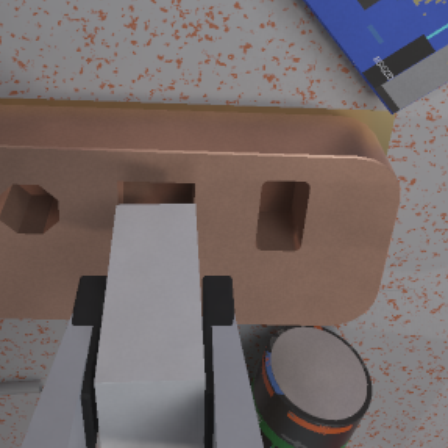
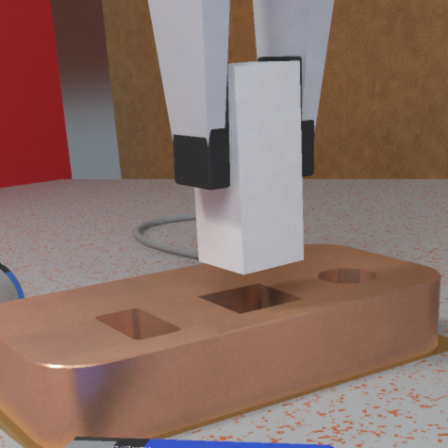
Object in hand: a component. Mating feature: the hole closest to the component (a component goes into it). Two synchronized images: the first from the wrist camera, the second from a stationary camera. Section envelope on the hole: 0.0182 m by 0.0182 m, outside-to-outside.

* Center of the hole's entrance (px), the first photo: [155, 213]
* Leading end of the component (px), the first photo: [157, 235]
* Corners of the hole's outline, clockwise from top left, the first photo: [117, 181], [195, 183], [192, 243], [118, 241]
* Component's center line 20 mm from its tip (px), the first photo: [154, 304]
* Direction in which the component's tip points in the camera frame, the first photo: [-0.03, -0.44, 0.90]
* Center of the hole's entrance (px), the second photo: [249, 297]
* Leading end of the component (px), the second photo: [250, 260]
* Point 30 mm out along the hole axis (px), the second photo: [246, 170]
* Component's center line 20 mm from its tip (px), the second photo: [247, 173]
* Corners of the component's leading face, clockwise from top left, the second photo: [198, 261], [256, 247], [303, 259], [243, 274]
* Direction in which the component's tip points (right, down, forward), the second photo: [0.06, 0.94, 0.34]
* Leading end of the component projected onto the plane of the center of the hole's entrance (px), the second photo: [251, 299]
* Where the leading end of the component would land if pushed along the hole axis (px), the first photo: [158, 207]
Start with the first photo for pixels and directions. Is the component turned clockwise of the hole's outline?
No.
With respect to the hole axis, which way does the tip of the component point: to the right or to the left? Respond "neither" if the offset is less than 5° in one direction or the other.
neither
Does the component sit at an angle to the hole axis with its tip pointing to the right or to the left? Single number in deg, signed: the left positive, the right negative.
1
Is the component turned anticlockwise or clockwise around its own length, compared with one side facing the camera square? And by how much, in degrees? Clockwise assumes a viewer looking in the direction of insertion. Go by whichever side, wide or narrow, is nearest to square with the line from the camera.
3° anticlockwise
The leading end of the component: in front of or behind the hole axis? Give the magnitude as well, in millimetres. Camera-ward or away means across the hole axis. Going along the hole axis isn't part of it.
1.7 mm in front
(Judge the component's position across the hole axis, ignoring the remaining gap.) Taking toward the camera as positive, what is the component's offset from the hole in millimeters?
1.7 mm
